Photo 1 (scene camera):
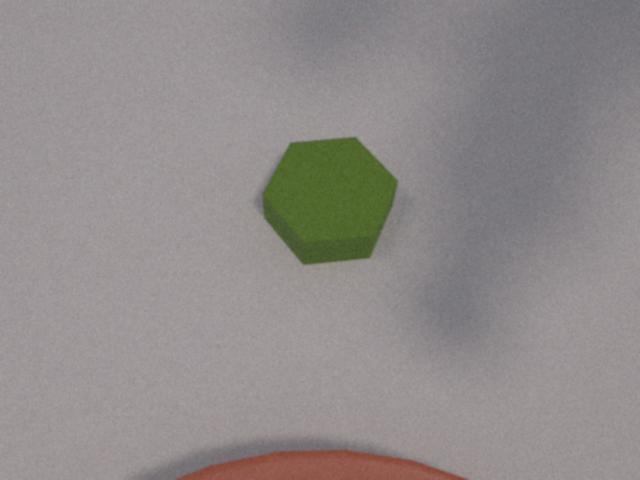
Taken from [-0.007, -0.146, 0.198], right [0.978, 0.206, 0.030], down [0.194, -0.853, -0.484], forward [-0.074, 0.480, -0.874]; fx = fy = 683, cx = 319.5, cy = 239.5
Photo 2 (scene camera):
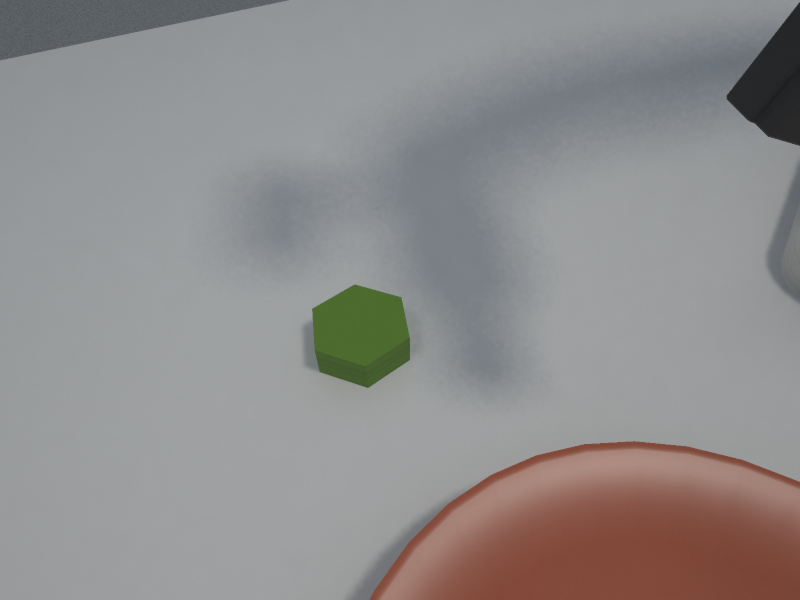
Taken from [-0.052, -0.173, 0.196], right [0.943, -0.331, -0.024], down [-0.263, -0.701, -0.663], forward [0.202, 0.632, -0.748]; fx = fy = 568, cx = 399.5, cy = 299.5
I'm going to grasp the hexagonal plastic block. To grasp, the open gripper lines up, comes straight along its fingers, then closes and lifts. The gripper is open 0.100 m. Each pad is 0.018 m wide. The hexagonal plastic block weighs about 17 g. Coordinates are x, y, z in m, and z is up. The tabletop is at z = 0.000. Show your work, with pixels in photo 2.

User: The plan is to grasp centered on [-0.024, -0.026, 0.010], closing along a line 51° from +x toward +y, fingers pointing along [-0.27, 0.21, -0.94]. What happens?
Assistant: Open fingertips: [306, 432] and [397, 252]
Their height above the table: 0.010 m
Way in: clear.
The fingers overlap it by 0.009 m from their tips.
Width at the pads: 0.038 m
Once gripped, the pads press on it head-on.
Weight: about 17 g
Center of mass: [361, 334]
The pads can hold that.
Answer: It's held firmly, and lifts cleanly.
